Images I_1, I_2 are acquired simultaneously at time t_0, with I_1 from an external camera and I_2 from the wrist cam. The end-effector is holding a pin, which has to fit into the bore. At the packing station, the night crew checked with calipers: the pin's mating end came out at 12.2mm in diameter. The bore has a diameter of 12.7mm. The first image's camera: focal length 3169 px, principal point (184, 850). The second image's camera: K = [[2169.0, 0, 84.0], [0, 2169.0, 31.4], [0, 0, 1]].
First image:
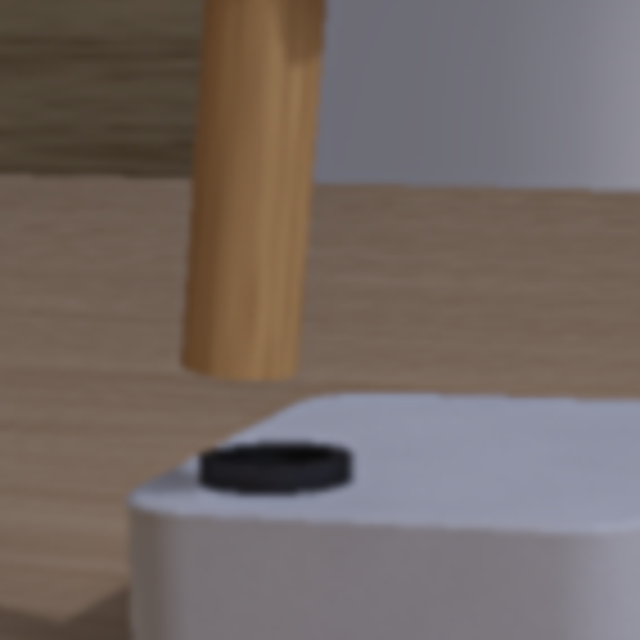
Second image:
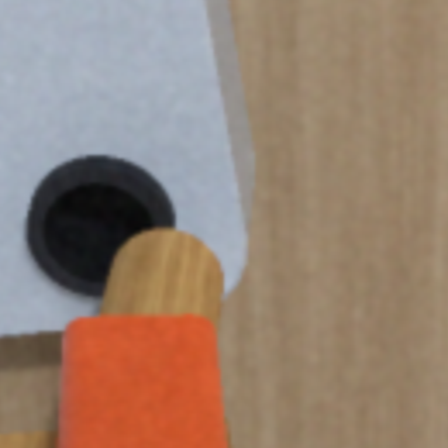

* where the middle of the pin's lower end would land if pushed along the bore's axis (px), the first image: (241, 470)
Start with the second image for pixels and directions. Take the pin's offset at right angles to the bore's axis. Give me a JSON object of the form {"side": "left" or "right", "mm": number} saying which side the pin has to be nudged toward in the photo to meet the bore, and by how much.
{"side": "left", "mm": 8.2}
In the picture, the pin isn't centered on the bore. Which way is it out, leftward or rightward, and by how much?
Rightward, 8.2 mm
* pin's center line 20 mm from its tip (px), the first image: (253, 173)
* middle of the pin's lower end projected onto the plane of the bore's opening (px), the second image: (175, 231)
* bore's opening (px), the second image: (99, 233)
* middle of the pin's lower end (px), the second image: (167, 281)
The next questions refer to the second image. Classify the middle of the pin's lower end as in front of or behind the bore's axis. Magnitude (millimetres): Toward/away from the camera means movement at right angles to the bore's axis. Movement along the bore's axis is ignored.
2.2 mm in front
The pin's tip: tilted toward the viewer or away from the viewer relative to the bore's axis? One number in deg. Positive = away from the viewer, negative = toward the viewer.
+6
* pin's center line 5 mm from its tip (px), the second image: (162, 301)
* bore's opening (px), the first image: (275, 455)
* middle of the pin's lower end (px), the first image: (239, 367)
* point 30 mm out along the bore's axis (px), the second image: (64, 384)
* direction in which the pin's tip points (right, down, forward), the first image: [-0.06, 0.93, 0.36]
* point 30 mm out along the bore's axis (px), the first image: (268, 170)
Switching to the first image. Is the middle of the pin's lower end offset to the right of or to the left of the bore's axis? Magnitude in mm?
3.6 mm left
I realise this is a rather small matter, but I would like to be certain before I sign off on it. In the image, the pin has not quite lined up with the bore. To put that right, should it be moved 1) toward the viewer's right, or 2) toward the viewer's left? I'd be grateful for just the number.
1
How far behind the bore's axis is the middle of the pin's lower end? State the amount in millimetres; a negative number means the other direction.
-7.7
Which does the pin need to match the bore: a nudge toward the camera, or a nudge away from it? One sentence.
It needs a nudge away from the camera.
